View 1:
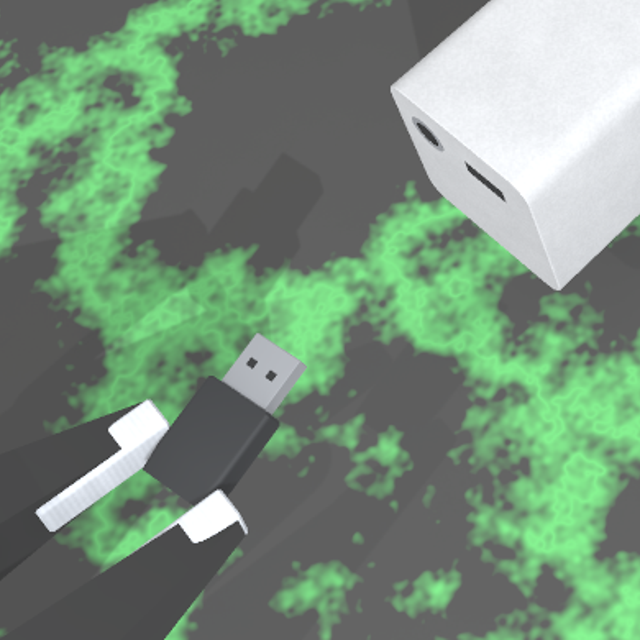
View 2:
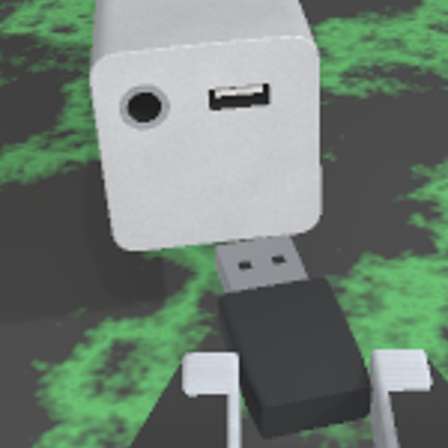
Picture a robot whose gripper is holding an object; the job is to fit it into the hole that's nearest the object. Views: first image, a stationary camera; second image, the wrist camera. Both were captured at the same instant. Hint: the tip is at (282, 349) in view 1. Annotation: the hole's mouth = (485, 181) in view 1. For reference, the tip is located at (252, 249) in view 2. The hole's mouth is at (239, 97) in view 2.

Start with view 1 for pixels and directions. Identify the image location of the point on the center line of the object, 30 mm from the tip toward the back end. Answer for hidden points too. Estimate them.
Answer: (190, 473)

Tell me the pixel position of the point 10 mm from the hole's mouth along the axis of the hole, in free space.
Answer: (451, 212)

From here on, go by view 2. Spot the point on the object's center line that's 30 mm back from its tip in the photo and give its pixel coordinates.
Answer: (307, 389)

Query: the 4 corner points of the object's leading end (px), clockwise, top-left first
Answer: (214, 245), (289, 232), (287, 253), (214, 266)

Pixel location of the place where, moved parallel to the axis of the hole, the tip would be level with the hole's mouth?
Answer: (224, 98)

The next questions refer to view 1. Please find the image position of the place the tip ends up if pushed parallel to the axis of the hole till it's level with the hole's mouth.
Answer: (476, 174)

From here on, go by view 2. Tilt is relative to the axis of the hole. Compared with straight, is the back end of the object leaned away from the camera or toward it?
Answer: Away from the camera

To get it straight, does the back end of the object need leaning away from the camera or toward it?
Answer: Toward the camera

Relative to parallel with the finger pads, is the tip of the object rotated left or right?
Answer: Left

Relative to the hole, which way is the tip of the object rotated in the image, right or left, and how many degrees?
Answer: Left, 8 degrees

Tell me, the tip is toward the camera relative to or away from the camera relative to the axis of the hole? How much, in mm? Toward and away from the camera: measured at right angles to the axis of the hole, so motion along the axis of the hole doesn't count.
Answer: 0 mm

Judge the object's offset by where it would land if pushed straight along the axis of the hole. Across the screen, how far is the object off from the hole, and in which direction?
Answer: 3 mm to the left

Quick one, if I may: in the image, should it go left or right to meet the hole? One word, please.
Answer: right

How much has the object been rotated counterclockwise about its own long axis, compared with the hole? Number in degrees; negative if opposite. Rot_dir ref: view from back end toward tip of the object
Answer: -3
